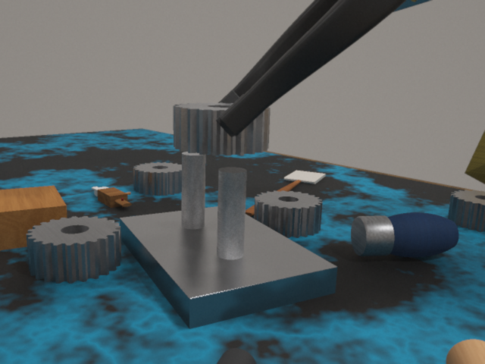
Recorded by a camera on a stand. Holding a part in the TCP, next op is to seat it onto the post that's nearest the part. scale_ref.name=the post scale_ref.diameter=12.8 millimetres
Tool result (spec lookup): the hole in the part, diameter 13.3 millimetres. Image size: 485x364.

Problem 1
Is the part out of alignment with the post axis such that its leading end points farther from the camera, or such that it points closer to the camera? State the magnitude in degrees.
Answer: 0.5° farther
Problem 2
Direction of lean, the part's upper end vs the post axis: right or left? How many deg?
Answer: 0.4° left
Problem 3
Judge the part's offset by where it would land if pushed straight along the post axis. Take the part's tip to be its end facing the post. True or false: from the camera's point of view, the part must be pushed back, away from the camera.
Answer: False
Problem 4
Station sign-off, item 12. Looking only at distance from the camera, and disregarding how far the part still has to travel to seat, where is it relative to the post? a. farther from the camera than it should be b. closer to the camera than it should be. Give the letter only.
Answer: a
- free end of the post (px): (232, 169)
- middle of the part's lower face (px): (221, 147)
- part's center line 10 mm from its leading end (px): (221, 125)
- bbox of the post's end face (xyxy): [218, 167, 246, 172]
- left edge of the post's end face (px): (218, 169)
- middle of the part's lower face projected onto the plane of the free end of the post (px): (220, 166)
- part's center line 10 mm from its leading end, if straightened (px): (221, 125)
